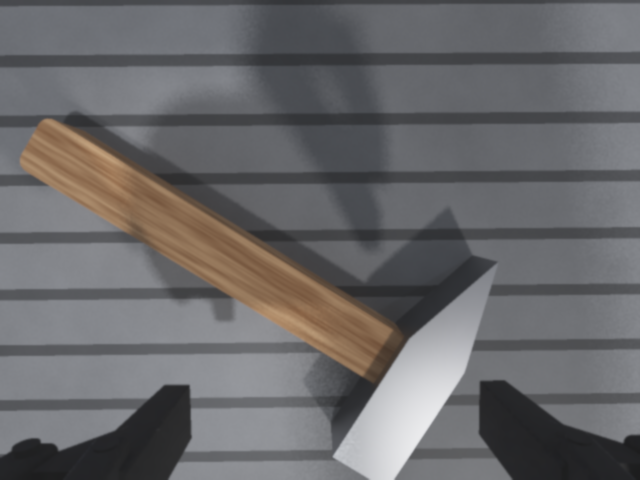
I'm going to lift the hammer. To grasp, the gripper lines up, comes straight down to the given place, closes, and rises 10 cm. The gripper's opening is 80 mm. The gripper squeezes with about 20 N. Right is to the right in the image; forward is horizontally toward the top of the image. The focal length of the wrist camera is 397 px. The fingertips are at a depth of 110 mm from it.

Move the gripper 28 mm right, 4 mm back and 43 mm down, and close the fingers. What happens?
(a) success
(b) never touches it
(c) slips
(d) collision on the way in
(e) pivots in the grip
a

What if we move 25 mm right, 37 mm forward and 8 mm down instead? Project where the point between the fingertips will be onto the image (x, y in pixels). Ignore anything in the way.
(419, 274)

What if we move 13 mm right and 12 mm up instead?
(391, 433)

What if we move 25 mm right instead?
(426, 409)

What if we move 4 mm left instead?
(319, 409)
